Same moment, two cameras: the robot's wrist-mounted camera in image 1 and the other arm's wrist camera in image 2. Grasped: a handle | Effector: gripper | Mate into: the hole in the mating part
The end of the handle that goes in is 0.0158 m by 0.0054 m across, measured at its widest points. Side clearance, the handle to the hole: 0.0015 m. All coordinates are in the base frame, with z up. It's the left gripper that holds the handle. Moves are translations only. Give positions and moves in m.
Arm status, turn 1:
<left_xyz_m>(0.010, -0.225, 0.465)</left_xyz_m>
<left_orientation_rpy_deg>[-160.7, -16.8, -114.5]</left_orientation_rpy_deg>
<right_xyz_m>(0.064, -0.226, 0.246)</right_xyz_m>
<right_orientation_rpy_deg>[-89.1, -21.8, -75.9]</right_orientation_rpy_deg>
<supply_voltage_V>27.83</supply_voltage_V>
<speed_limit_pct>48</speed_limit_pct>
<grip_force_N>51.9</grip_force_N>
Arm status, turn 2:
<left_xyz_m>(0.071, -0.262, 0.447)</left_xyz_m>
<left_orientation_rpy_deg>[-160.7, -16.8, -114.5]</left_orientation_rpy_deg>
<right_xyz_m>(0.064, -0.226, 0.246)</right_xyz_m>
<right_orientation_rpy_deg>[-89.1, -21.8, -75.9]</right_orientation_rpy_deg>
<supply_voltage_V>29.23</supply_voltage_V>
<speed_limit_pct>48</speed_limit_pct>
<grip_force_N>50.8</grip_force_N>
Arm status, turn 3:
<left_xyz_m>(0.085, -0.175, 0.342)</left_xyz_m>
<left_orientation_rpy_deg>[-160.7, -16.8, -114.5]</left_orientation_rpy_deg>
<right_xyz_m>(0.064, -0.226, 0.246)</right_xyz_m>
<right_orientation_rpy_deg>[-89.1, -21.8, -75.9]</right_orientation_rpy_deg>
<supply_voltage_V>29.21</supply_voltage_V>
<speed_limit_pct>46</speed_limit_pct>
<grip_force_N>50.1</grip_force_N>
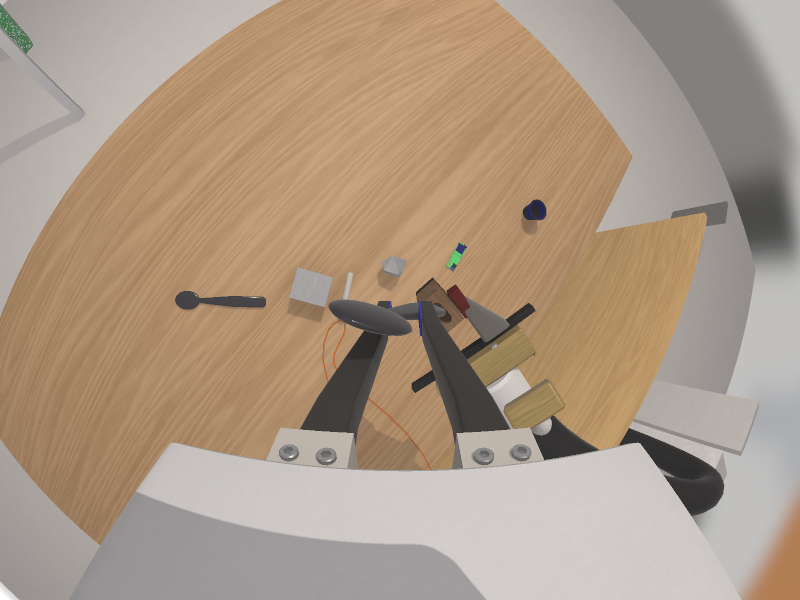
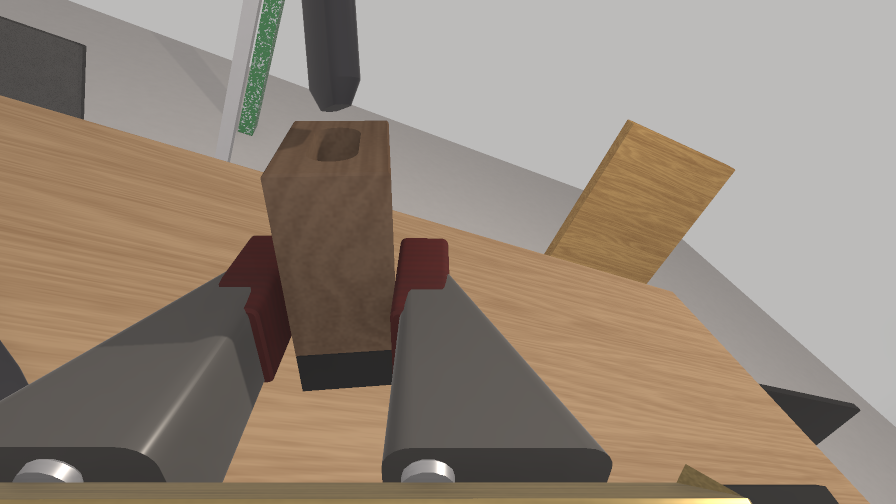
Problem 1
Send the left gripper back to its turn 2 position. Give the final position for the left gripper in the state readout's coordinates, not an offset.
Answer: (0.071, -0.262, 0.447)

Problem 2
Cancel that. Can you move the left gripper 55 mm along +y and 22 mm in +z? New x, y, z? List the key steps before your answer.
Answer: Now at (0.085, -0.175, 0.342)
Move by (0.000, 0.055, 0.022)
x: 0.085 + 0.000 = 0.085
y: -0.175 + 0.055 = -0.120
z: 0.342 + 0.022 = 0.364
Answer: (0.085, -0.120, 0.364)
